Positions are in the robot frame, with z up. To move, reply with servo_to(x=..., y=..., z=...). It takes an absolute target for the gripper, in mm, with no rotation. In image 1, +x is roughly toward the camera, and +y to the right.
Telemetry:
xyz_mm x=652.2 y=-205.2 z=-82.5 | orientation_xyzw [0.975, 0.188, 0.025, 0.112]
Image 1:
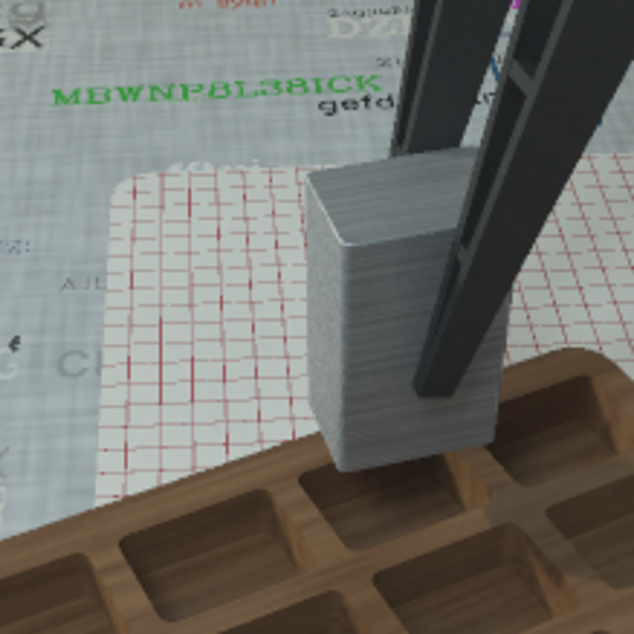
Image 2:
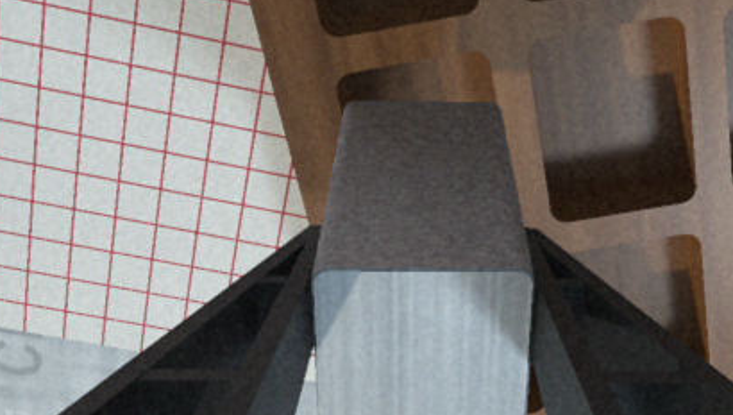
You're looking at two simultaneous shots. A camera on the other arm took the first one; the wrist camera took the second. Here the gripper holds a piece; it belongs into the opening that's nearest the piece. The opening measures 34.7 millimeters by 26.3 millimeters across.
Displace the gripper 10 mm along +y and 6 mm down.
servo_to(x=652.2, y=-195.2, z=-88.5)
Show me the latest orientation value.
[0.975, 0.188, 0.025, 0.112]
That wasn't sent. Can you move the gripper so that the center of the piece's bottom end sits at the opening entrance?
servo_to(x=653.5, y=-205.2, z=-100.0)
